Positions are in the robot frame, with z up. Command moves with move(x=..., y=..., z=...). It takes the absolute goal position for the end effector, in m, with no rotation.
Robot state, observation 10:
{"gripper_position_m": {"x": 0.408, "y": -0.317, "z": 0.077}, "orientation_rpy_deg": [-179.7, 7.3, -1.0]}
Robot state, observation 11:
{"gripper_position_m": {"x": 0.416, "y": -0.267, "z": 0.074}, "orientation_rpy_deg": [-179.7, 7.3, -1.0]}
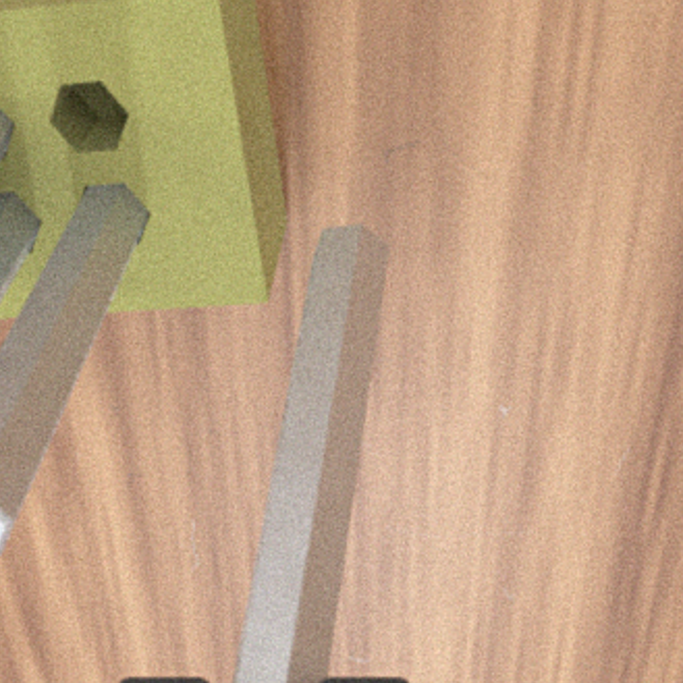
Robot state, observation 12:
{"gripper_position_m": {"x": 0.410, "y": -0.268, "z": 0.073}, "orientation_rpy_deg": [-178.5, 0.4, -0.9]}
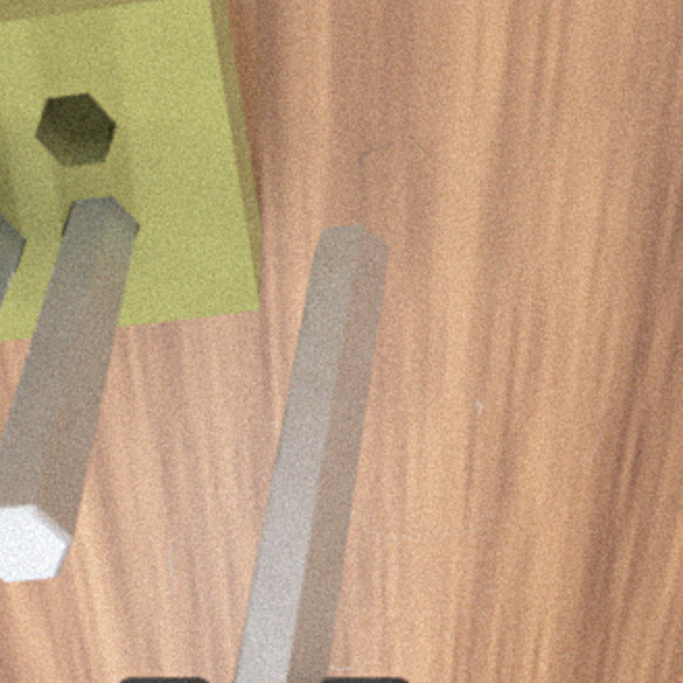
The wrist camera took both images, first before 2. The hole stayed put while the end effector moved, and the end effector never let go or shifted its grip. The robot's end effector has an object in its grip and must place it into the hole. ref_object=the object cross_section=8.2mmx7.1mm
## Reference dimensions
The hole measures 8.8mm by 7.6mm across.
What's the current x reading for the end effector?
0.410 m
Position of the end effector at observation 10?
{"x": 0.408, "y": -0.317, "z": 0.077}
